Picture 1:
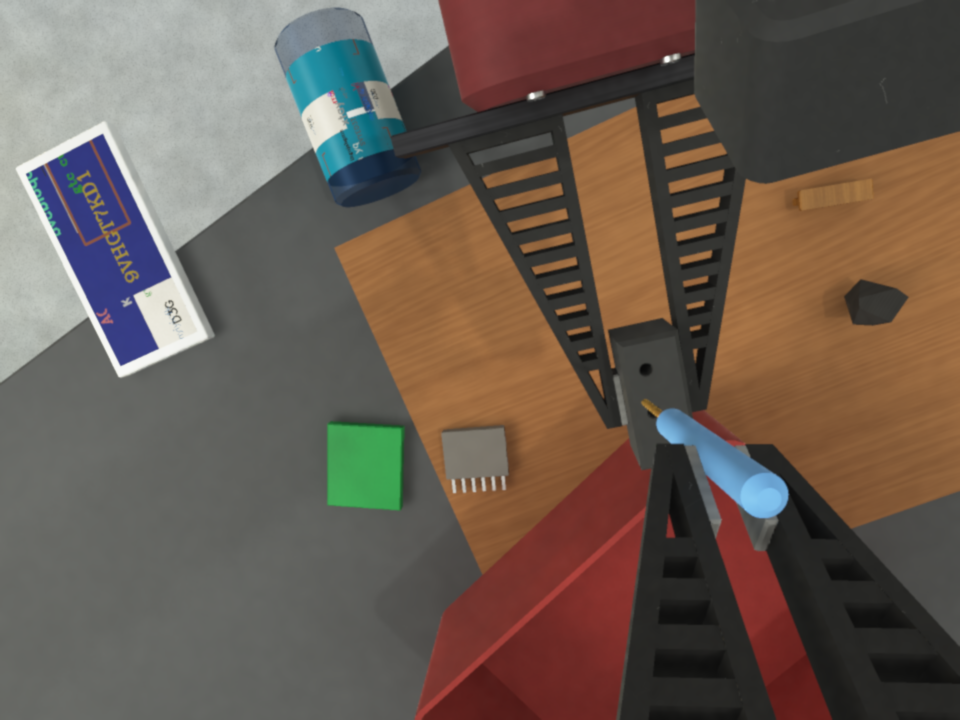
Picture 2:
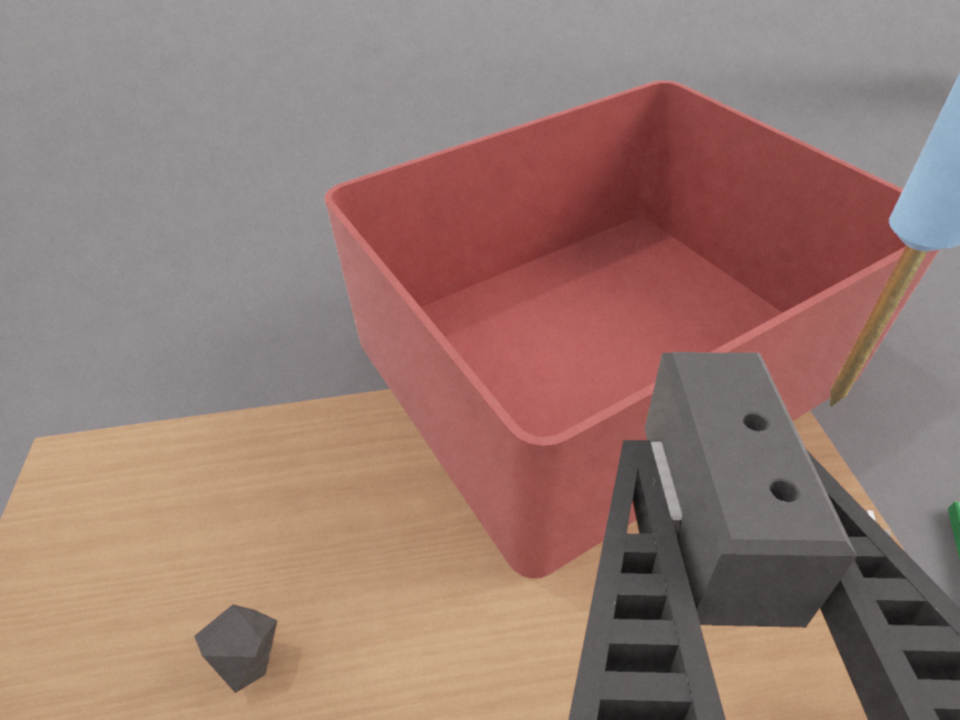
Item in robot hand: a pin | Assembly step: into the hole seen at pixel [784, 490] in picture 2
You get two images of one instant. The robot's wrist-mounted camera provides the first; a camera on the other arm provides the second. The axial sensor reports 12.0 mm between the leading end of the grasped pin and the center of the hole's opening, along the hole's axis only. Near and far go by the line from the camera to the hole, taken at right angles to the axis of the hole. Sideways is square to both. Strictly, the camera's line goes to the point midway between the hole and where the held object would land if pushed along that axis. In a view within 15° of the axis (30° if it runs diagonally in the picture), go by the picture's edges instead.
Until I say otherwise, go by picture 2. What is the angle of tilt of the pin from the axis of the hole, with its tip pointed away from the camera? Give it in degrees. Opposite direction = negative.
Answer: 7.4

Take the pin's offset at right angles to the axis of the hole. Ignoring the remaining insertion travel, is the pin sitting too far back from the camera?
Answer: Yes.

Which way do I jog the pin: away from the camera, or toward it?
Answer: toward

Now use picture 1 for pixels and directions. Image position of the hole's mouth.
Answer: (646, 369)

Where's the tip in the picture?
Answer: (642, 400)

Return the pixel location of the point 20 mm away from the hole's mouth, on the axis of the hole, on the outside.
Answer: (661, 389)

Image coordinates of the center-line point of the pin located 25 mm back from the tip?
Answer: (667, 420)

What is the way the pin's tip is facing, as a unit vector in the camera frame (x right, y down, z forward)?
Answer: [0.04, -0.11, 0.99]

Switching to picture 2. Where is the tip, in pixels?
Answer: (831, 405)

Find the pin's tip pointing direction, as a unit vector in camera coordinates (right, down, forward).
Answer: [0.09, 0.67, 0.74]

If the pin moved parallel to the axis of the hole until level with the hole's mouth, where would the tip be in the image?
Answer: (801, 463)

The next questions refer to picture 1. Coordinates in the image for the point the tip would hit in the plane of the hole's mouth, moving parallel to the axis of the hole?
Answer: (635, 388)

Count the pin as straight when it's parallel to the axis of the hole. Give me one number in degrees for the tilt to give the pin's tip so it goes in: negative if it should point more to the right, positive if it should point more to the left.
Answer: -2.1°

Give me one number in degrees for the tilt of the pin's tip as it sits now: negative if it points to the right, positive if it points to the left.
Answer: +2.1°
